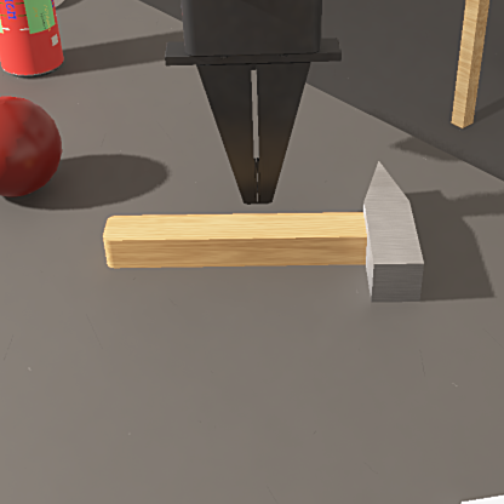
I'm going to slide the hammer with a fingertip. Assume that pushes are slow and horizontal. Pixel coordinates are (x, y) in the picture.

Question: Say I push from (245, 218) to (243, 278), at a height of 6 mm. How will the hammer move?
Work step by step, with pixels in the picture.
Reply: In the picture, it goes mostly down.
The center of mass is at (375, 237). Projected to the push's height, it's at (374, 247).
The push's line passes left of the center of mass.
Pushing down, left of the center of mass, turns it counterclockwise.
Answer: It slides, and turns counterclockwise by about 30° (seen from above).
